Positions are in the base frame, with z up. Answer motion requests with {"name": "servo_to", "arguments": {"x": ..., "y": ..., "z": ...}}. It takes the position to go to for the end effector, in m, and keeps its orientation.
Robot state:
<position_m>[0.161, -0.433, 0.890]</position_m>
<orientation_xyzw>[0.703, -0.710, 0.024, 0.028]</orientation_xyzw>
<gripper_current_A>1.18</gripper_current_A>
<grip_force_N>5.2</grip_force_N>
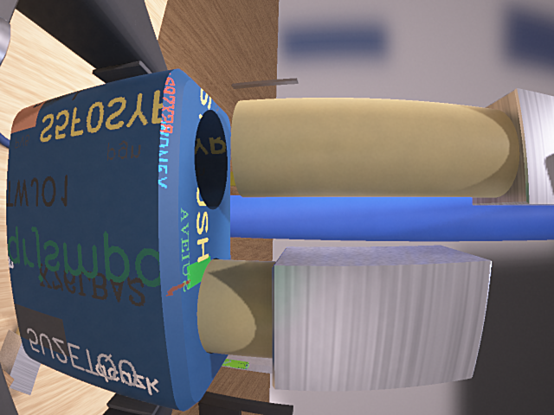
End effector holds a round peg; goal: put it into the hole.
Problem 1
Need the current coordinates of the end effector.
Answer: [0.161, -0.433, 0.890]
